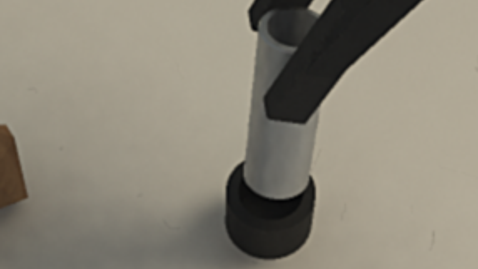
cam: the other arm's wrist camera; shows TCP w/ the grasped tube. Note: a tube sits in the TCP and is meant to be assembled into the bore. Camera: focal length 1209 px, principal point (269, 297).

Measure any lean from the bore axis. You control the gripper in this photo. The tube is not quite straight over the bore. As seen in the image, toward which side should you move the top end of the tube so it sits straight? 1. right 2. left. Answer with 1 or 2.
2
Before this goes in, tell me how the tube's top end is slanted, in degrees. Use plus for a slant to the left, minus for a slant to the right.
-2.0°
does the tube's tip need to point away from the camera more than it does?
yes
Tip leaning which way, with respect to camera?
Toward the camera.
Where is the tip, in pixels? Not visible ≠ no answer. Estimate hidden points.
(276, 174)
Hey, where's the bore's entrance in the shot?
(270, 191)
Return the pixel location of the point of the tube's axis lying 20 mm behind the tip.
(283, 117)
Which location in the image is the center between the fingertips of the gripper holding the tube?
(275, 67)
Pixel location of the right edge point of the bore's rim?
(303, 194)
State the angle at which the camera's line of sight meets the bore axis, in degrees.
31.4
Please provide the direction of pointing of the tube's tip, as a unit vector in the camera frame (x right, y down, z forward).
[-0.09, 0.62, 0.78]
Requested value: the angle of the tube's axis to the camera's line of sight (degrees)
44.4
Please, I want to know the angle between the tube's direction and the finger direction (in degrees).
20.9
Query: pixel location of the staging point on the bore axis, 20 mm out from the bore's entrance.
(274, 149)
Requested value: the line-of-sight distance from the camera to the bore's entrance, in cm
32.0 cm
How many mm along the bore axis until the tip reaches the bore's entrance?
8 mm
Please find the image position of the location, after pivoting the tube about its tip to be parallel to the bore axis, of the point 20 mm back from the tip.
(280, 130)
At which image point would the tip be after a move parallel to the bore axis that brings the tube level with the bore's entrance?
(275, 190)
